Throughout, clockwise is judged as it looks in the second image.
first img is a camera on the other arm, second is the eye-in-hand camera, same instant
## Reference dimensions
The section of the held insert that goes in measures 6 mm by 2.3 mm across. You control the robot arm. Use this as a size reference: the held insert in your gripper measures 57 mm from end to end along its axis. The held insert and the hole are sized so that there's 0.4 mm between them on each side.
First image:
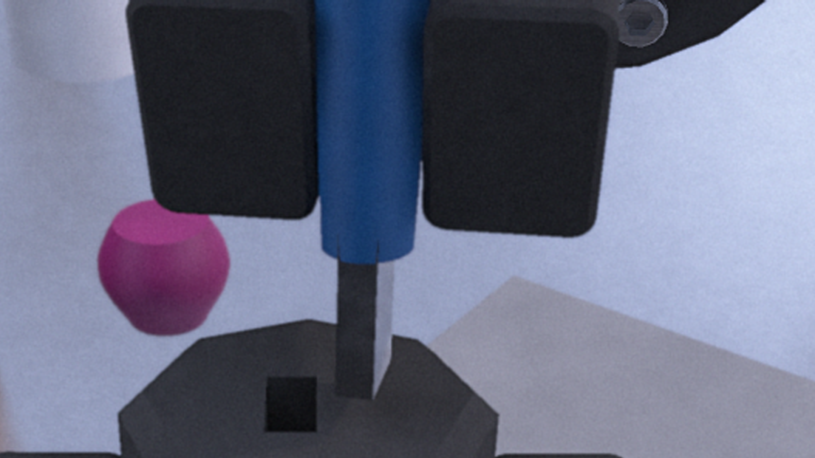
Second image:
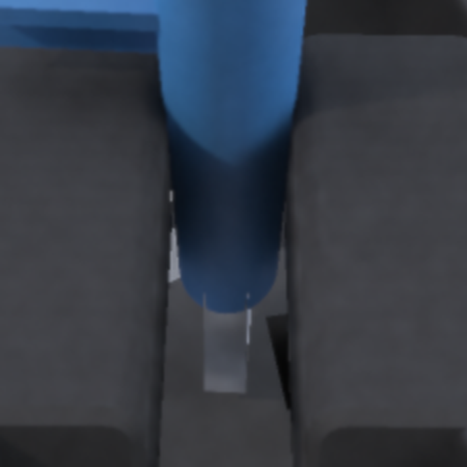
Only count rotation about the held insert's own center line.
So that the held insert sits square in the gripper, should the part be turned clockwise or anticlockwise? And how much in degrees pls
3° anticlockwise
